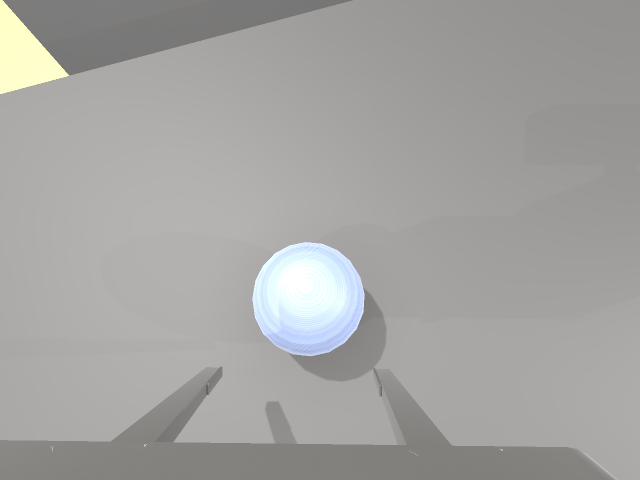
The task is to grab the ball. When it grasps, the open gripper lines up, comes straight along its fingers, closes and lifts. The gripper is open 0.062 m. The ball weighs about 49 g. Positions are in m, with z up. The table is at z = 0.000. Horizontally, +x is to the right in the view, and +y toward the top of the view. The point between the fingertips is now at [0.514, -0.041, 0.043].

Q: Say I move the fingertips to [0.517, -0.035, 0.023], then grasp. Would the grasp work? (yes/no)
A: no

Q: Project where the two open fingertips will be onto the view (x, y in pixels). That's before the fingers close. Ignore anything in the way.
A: [241, 355] and [372, 356]

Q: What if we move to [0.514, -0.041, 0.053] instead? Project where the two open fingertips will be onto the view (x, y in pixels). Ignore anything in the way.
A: [215, 371] and [376, 373]

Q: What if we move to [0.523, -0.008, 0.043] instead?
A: [248, 292] and [388, 292]

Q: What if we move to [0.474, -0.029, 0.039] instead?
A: [135, 340] and [276, 341]
